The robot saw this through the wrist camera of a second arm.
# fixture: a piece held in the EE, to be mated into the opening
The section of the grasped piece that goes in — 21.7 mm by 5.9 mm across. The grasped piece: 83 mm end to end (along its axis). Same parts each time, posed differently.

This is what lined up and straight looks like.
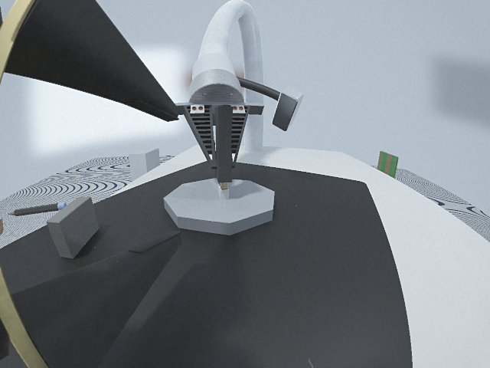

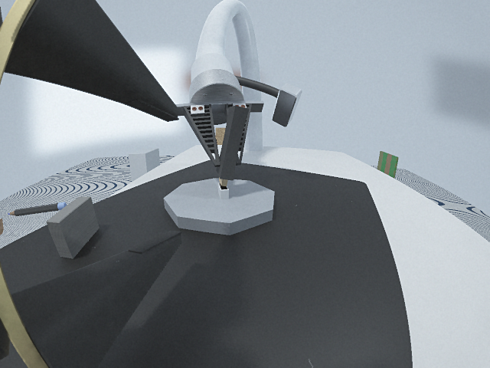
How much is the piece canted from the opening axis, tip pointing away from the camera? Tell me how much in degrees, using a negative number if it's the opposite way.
-1.4
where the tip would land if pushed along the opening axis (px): (222, 184)

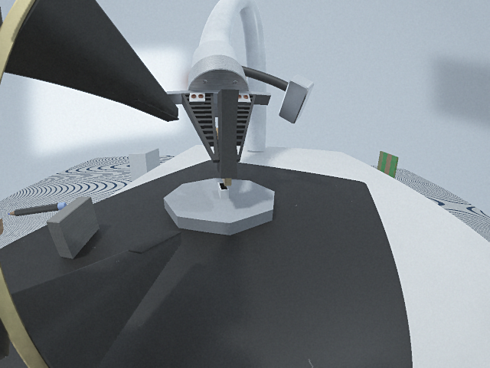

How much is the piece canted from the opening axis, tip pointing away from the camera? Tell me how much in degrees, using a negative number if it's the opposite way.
0.0
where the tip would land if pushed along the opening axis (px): (226, 195)

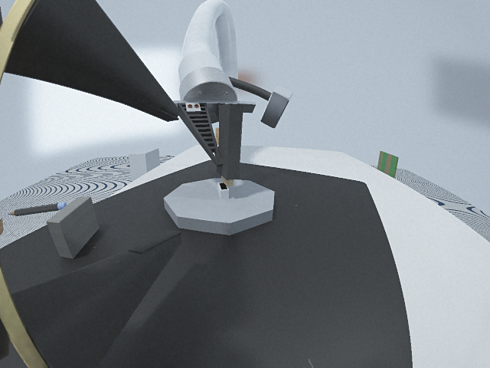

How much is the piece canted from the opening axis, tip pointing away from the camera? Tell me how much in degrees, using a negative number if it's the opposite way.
-0.8
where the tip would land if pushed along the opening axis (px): (226, 185)

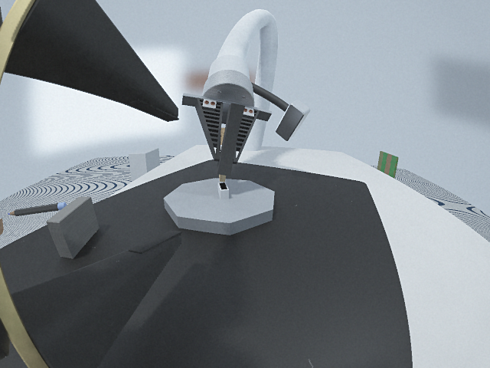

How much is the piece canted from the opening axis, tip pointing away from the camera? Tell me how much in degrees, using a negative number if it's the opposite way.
-1.5
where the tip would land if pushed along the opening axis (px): (221, 182)

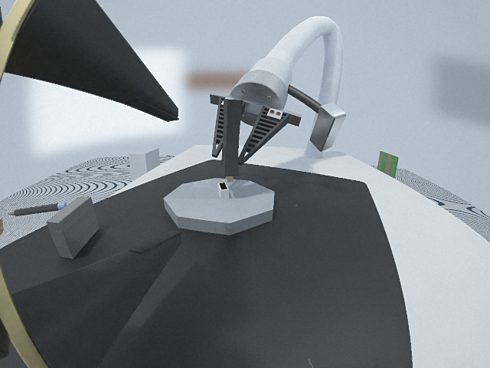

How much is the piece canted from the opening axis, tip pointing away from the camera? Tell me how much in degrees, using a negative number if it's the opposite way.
5.6
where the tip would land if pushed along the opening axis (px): (228, 185)
